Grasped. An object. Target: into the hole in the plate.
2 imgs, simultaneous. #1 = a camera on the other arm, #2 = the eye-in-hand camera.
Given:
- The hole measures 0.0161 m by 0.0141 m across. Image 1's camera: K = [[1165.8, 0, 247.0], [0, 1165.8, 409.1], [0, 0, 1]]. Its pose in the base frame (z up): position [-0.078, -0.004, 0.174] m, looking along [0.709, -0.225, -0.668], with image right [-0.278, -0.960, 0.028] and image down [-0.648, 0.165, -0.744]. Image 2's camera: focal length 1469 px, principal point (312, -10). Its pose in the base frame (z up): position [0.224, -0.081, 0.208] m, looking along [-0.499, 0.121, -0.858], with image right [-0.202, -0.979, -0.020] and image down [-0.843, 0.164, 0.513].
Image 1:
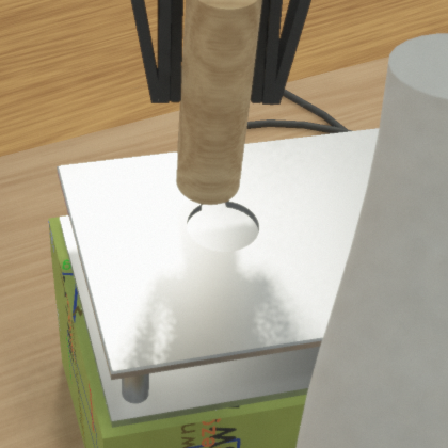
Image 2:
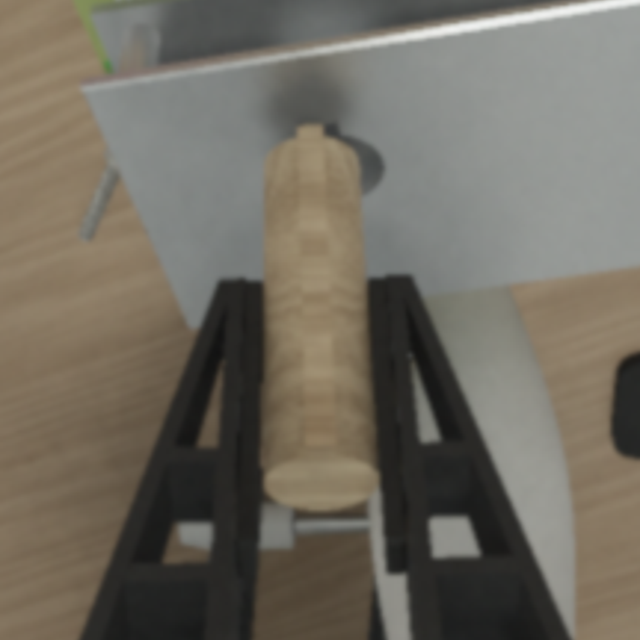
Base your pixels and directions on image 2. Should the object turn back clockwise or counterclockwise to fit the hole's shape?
counterclockwise

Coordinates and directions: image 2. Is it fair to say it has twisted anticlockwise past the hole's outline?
No

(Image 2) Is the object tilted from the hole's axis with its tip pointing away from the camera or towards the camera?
Towards

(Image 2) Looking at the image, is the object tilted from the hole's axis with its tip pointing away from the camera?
No

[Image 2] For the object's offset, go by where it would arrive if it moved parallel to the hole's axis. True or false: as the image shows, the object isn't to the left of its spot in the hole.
False

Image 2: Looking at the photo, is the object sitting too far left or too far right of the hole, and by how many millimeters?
Too far left, 2.7 mm

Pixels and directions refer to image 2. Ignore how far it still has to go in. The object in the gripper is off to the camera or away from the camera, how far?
To the camera, 6.6 mm.
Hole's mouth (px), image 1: (223, 225)
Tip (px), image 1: (207, 181)
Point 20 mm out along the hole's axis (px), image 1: (230, 143)
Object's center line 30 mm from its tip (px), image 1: (219, 53)
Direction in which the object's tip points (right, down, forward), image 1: [-0.09, 0.57, 0.82]
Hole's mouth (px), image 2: (332, 169)
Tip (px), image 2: (311, 167)
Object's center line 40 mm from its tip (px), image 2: (320, 453)
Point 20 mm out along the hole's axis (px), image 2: (337, 292)
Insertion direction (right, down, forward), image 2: [-0.02, -0.67, 0.74]
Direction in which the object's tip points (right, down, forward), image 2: [-0.03, -0.70, 0.72]
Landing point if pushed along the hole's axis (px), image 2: (310, 137)
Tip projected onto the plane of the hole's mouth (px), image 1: (206, 201)

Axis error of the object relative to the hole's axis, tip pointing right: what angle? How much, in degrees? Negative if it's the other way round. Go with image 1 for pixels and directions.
-0.6
